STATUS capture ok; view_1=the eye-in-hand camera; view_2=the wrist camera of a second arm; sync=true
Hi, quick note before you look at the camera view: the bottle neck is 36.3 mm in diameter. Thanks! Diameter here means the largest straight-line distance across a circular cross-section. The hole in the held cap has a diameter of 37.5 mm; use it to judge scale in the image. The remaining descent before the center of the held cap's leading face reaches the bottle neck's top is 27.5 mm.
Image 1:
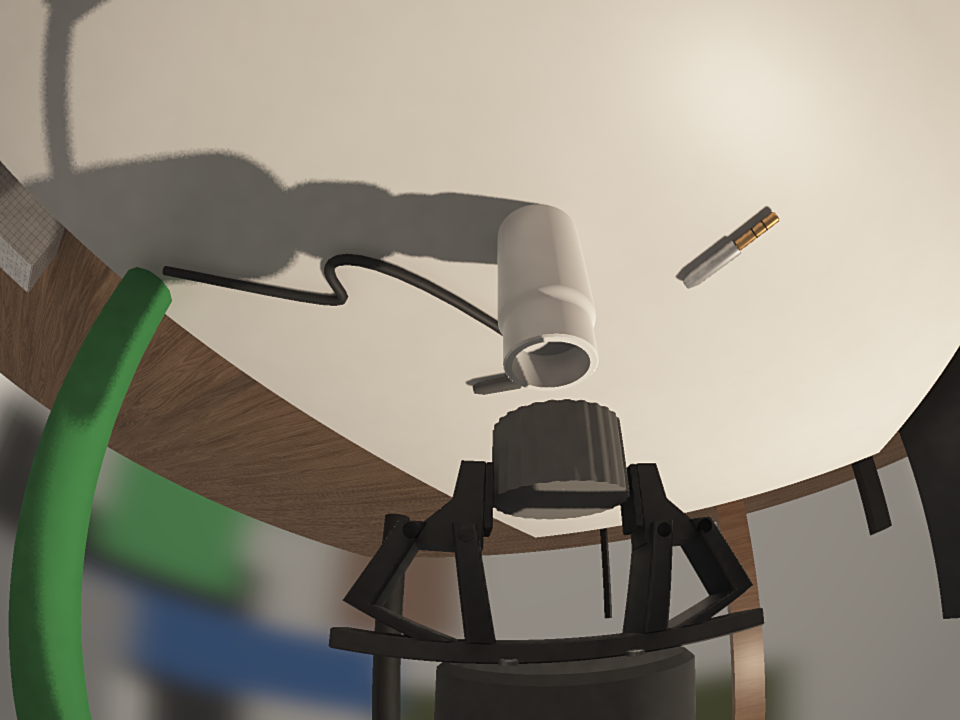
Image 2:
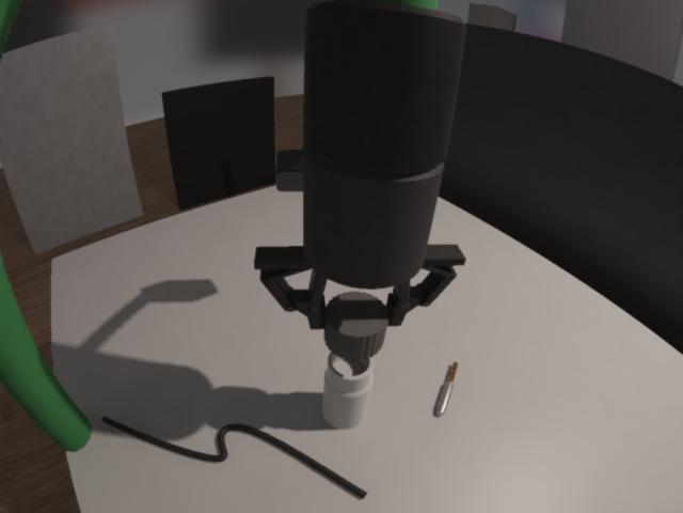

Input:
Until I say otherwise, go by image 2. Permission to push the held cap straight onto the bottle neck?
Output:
Yes. It's lined up and straight, so push it straight on.
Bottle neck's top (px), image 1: (551, 366)
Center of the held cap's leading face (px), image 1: (556, 431)
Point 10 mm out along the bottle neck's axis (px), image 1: (553, 388)
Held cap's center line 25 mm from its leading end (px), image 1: (560, 502)
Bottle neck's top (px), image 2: (351, 360)
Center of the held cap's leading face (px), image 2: (353, 337)
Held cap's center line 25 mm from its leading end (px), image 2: (357, 312)
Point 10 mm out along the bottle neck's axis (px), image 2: (352, 352)
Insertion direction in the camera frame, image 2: [-0.04, 0.80, 0.59]
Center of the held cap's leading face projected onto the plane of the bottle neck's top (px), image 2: (350, 360)
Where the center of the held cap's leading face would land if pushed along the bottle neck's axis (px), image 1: (551, 365)
